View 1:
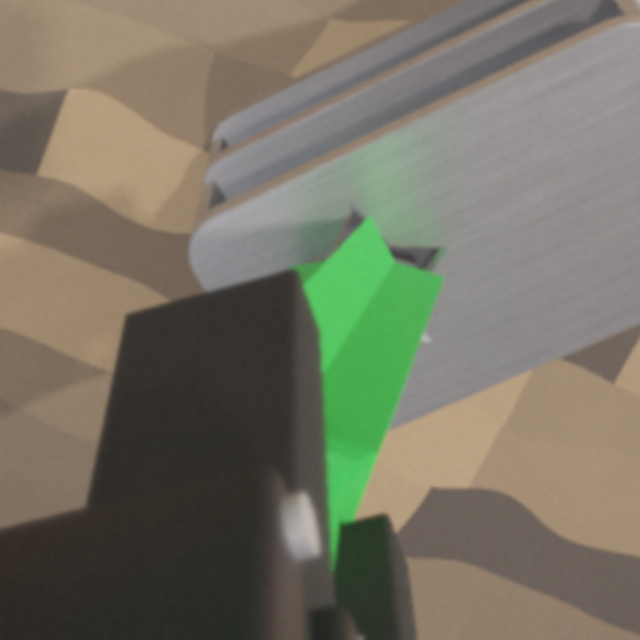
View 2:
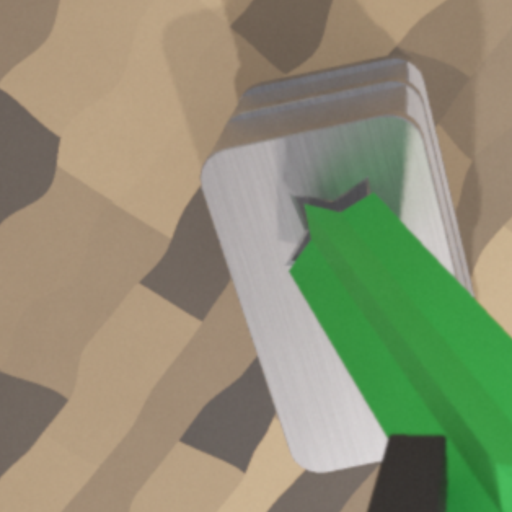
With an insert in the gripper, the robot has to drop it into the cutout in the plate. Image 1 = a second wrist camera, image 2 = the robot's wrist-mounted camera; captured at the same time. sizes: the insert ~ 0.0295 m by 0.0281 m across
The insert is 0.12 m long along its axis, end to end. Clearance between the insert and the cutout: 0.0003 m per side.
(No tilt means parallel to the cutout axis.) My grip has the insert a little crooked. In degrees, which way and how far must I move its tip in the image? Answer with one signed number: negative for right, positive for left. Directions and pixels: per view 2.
-19°
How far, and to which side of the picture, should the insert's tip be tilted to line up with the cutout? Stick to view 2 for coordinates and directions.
19° to the right
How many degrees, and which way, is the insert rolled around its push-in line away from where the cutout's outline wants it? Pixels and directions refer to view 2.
11° clockwise.
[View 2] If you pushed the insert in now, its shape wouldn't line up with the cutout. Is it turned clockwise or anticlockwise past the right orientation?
It's turned clockwise past it.
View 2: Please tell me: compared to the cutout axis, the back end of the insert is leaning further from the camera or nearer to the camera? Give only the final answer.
Nearer
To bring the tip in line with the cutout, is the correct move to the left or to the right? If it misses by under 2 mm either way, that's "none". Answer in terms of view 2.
none
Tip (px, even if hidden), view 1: [368, 294]
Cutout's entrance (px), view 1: [367, 284]
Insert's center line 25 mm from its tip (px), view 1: [351, 319]
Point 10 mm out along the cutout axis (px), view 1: [368, 310]
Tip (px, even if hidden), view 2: [341, 241]
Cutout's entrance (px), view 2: [342, 233]
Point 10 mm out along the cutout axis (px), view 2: [339, 250]
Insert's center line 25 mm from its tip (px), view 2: [370, 279]
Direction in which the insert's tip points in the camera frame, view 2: [-0.41, -0.29, 0.86]
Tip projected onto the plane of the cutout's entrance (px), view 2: [342, 234]
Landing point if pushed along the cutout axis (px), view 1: [367, 284]
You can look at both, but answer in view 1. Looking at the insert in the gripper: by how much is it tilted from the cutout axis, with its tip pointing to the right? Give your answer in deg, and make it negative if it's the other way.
7
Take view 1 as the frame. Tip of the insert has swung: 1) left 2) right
2
